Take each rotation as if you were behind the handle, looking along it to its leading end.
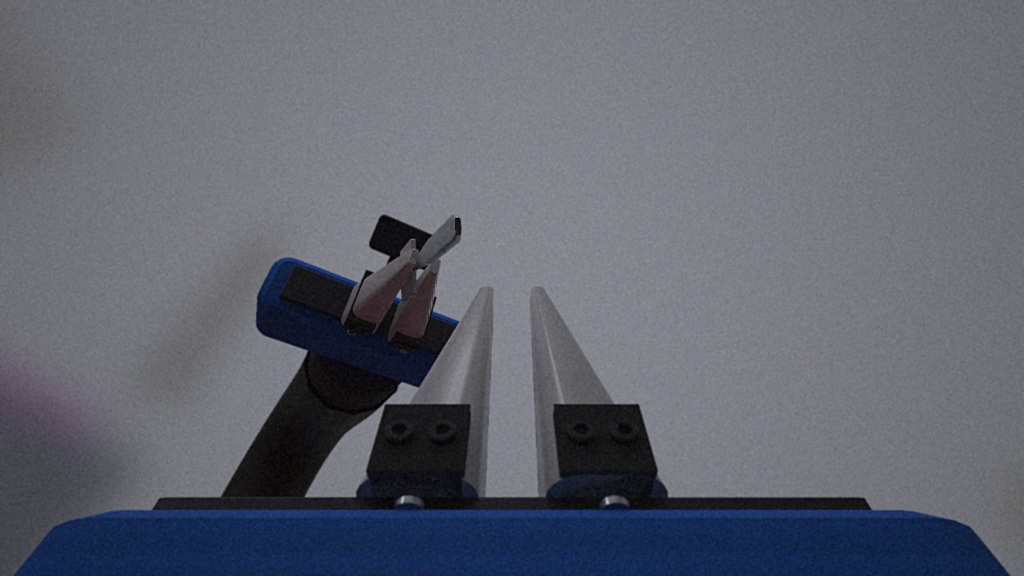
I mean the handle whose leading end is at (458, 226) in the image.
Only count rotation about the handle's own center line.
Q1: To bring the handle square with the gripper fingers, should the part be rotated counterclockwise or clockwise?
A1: Counterclockwise
